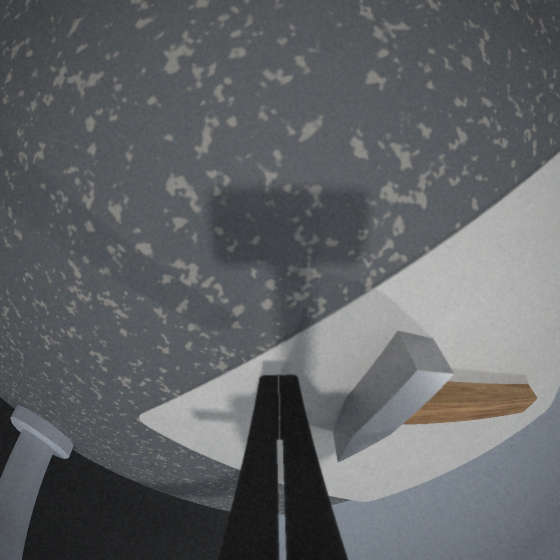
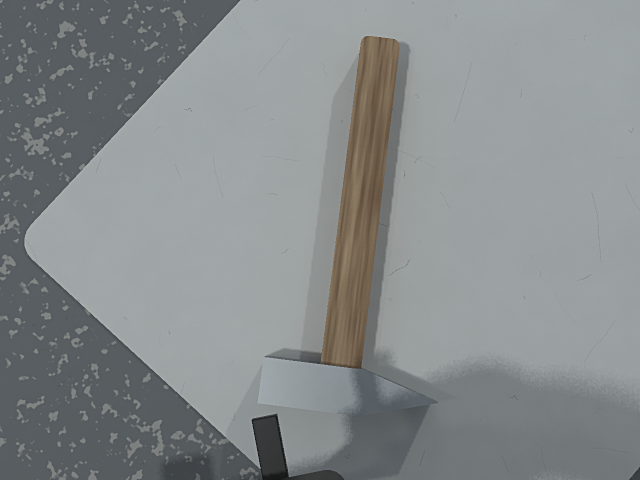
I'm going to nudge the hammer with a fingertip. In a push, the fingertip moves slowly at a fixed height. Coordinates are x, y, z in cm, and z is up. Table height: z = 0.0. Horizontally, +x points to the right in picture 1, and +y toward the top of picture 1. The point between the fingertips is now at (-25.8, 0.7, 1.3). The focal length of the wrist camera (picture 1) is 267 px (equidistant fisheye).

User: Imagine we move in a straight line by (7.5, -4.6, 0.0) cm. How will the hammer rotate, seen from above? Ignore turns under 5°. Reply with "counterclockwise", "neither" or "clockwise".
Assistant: counterclockwise

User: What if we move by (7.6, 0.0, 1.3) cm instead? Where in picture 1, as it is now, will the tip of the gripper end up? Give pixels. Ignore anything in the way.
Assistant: (448, 383)

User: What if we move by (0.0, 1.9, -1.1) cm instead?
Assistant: (278, 326)

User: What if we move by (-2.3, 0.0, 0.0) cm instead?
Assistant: (224, 376)
